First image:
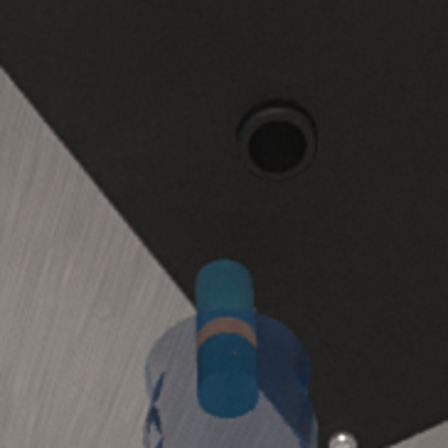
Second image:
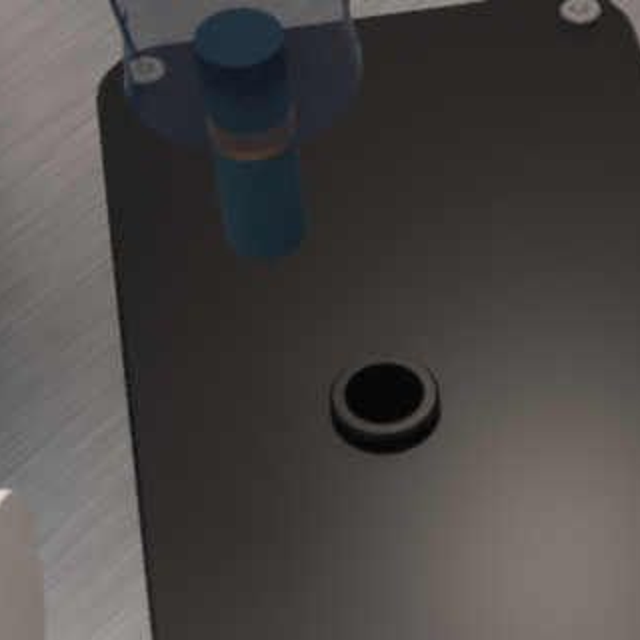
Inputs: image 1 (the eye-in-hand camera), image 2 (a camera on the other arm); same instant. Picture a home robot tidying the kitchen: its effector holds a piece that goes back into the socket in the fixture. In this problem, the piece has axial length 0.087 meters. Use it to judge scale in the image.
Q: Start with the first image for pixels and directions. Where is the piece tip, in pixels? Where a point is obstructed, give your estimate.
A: (223, 282)
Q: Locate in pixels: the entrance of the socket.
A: (277, 147)
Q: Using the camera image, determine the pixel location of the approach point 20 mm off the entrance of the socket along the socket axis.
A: (286, 241)
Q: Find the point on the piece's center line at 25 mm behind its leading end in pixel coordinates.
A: (229, 432)
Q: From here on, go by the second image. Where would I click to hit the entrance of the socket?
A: (384, 393)
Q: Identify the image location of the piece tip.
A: (266, 232)
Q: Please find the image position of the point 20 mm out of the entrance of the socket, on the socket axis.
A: (370, 233)
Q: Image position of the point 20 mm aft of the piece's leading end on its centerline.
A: (237, 29)
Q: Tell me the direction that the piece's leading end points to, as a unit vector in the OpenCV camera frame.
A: [0.02, 0.58, 0.81]
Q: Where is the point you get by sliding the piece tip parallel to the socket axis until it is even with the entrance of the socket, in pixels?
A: (292, 406)
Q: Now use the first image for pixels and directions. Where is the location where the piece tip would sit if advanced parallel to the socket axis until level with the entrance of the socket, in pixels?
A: (219, 178)
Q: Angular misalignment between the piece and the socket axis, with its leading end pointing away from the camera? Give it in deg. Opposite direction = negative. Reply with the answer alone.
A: 0
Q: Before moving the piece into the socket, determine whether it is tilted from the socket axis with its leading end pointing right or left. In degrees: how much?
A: 0 degrees
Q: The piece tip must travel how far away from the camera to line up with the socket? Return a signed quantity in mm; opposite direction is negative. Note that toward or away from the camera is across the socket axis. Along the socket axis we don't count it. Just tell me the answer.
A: -3.8
